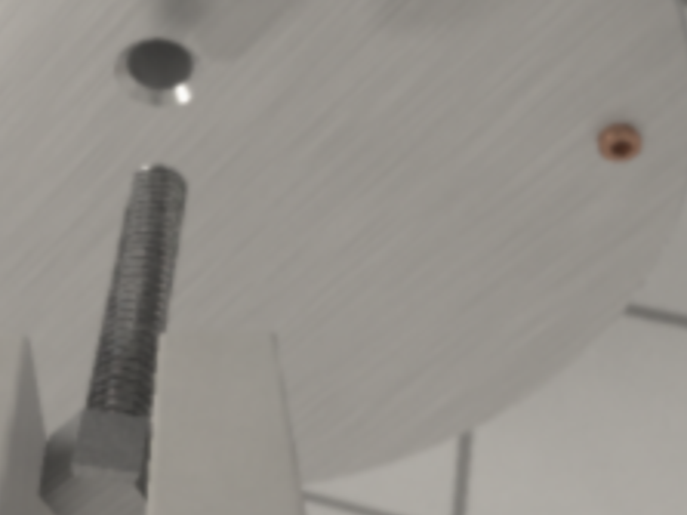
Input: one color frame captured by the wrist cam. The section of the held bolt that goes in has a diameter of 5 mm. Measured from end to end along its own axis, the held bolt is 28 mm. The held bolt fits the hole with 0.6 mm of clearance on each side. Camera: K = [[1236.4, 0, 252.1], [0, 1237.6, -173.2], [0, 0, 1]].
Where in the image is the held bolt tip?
(160, 182)

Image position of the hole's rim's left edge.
(125, 69)

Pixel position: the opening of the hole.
(159, 72)

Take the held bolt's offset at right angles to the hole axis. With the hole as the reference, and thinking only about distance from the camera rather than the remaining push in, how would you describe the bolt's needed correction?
Closer to the camera

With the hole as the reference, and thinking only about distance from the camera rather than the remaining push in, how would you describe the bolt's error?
Further from the camera than the target

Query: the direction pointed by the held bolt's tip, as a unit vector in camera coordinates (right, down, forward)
[0.08, -0.53, 0.84]

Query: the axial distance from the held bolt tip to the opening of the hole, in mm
11.0 mm

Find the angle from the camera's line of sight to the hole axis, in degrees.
42 degrees

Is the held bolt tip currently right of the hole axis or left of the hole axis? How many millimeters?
right, 1.1 mm

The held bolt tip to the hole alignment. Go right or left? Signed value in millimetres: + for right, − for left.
-1.1

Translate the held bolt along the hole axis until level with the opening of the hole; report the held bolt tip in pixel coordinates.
(169, 92)

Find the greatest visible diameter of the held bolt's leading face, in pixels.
56 px

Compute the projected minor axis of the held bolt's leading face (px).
38 px

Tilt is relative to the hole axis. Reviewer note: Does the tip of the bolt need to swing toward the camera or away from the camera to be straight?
The tip needs to swing 2° away from the camera.

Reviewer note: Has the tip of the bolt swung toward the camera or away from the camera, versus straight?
The tip has swung 2° toward the camera.

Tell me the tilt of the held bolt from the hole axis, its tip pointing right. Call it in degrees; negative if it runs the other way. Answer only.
3

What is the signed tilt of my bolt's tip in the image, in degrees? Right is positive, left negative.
3°

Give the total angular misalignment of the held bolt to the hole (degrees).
4 degrees
